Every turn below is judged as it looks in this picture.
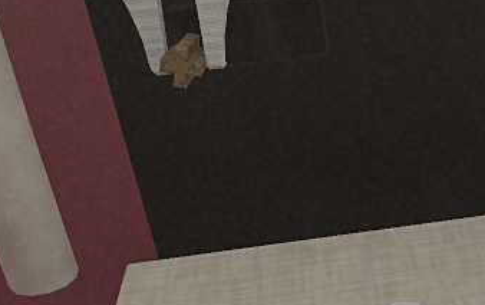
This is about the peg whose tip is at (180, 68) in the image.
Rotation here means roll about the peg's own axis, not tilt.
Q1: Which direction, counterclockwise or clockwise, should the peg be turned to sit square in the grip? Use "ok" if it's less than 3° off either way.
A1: Counterclockwise
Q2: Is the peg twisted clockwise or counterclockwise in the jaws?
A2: Clockwise
